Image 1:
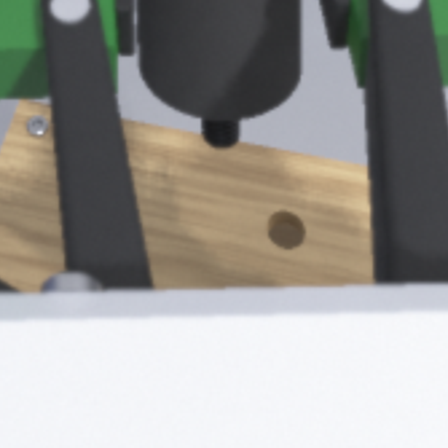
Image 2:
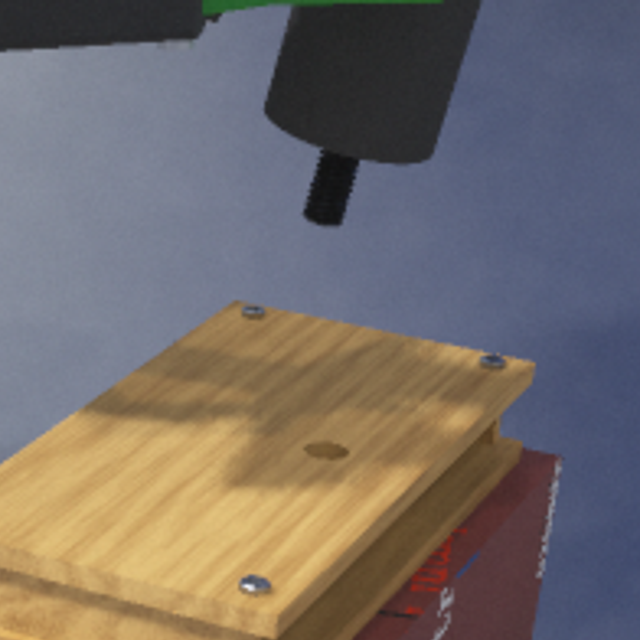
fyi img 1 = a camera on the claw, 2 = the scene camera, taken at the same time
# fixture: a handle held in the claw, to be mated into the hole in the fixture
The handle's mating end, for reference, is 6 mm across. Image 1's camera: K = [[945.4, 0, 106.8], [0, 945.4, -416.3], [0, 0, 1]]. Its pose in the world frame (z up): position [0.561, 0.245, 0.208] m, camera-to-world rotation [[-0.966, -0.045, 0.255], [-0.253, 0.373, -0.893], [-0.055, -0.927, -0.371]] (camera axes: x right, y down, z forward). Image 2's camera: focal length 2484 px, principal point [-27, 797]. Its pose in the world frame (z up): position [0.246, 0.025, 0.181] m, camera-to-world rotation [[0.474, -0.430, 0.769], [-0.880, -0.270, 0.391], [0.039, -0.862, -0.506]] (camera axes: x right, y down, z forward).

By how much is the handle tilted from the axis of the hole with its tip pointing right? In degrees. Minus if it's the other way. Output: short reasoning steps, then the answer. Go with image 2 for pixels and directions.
Tip at [321, 219]
30 mm back along its center line: [383, 12]
If it were straight, that would be at [346, 4]
The difference has a component of 38.4 px right
At about 7.39 px/mm, that's 38.4 / 7.39 = 5.2 mm
Its rear end leans asin(5.2 / 30) = 10° that way, so its tip points left
=> -10
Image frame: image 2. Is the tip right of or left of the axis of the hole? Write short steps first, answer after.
Tip at [321, 219], hole at [326, 450]
Gap along the axis ≈ 30.2 mm
Pushed straight in, it lands at [299, 418]
Its miss has a component of 30.7 px left
Scale that way ≈ 6.87 px/mm
Offset = 30.7 / 6.87 = 4.5 mm
=> Left
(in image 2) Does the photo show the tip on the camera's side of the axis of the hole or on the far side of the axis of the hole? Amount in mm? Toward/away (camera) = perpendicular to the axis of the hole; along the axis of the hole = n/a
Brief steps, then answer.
Image 2: tip at [321, 219], hole at [326, 450]
Image 1: tip at [220, 135], hole at [285, 229]
Let g be the gap along the axis, d the offset away from image 2's camera, and s the offset to the right in image 2
s ≈ -4.5 mm
In image 2 it looks 32.4 mm out along the axis: 0.93 g + 0.37 d = 32.4
In image 1 it looks -10.1 mm across the axis (right is positive): -0.96 d - 0.27 s = -10.1
Solving: g = 30.1 mm, d = 11.8 mm
=> 11.8 mm to the far side
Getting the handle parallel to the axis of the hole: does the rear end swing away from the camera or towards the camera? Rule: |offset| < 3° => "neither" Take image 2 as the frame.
neither
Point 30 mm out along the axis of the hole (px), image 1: [288, 102]
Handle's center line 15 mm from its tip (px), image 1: [218, 49]
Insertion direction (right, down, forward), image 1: [0.06, 0.93, 0.37]
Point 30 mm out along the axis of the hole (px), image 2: [350, 248]
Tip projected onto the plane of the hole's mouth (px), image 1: [222, 264]
